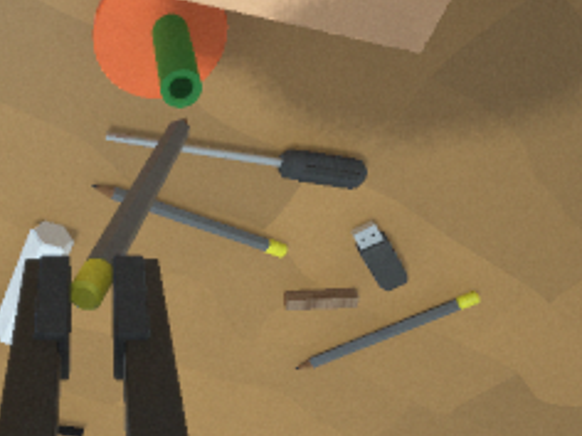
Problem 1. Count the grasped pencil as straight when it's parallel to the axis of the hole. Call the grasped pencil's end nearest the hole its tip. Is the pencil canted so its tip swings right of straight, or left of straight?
Right
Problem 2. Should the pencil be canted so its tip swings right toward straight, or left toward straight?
Left
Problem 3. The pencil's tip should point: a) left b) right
a
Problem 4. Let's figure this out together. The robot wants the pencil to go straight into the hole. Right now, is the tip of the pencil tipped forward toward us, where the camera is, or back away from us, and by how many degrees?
Back away from us, 14.1 degrees.
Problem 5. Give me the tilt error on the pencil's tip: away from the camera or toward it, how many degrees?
Away from the camera, 14.1°
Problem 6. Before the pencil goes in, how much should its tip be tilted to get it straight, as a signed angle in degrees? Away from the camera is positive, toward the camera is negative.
-14.1°
